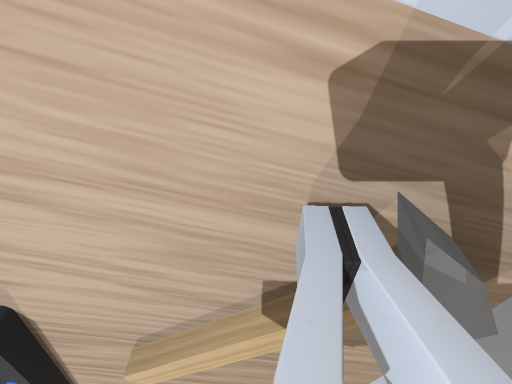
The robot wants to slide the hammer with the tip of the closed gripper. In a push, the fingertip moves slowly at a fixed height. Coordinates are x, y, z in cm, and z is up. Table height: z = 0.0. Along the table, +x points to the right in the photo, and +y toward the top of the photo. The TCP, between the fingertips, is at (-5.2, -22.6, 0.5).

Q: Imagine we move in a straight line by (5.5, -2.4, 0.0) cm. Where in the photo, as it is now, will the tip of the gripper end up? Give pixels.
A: (449, 266)

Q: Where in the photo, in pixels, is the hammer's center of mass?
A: (412, 292)

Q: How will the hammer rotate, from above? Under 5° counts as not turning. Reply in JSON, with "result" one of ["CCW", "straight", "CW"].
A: {"result": "CW"}

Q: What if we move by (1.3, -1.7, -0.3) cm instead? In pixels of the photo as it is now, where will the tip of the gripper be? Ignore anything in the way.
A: (351, 250)

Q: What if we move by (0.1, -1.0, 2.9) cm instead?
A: (346, 317)

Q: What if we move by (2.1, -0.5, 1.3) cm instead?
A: (395, 266)
